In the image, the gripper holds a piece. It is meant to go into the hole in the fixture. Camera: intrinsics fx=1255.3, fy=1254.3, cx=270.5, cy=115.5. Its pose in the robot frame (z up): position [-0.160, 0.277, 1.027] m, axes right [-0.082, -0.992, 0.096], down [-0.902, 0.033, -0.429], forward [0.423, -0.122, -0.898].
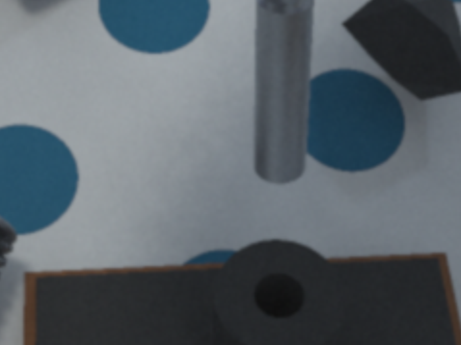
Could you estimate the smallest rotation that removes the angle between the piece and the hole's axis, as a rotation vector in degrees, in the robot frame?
[2, -11, 0]

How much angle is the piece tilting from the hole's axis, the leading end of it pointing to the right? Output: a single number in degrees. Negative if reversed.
5

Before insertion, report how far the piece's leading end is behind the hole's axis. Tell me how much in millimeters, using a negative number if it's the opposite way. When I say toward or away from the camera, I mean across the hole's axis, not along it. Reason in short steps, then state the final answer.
Leading end at [279, 169], hole at [279, 295]
Gap along the axis ≈ 32.9 mm
Pushed straight in, it lands at [261, 290]
Its miss has a component of 2.4 px away from the viewer
Scale that way ≈ 5.67 px/mm
Offset = 2.4 / 5.67 = 0.4 mm
Answer: 0.4

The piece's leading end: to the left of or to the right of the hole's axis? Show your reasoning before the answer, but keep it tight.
Leading end at [279, 169], hole at [279, 295]
Gap along the axis ≈ 32.9 mm
Pushed straight in, it lands at [261, 290]
Its miss has a component of 18.2 px to the left
Scale that way ≈ 6.46 px/mm
Offset = 18.2 / 6.46 = 2.8 mm
Answer: Left

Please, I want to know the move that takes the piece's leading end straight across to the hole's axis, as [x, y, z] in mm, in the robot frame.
[-1.1, -2.6, 0.2]

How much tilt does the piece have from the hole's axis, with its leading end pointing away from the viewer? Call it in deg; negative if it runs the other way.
-10

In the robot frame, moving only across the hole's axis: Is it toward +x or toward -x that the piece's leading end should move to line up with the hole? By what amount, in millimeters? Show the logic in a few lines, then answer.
Move to the right ≈ 2.8 mm, along [-0.23, -0.97, 0.05]
Move away from the viewer ≈ -0.4 mm, along [0.95, -0.24, -0.20]
x: 2.8 × -0.23 + -0.4 × 0.95 = -1.0 mm
Answer: 1.0 mm -x

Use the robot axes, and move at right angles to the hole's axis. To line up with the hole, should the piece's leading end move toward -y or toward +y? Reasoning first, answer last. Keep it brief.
Move to the right ≈ 2.8 mm, along [-0.23, -0.97, 0.05]
Move away from the viewer ≈ -0.4 mm, along [0.95, -0.24, -0.20]
y: 2.8 × -0.97 + -0.4 × -0.24 = -2.6 mm
Answer: -y

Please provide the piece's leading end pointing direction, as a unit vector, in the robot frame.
[-0.38, -0.04, -0.92]

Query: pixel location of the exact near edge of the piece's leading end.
[276, 183]

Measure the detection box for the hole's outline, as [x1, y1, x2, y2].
[253, 273, 304, 318]

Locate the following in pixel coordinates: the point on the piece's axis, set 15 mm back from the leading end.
[282, 84]

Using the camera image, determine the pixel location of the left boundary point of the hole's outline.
[254, 291]

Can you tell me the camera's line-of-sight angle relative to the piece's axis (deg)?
45

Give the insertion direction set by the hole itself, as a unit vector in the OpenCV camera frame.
[-0.08, 0.60, 0.79]
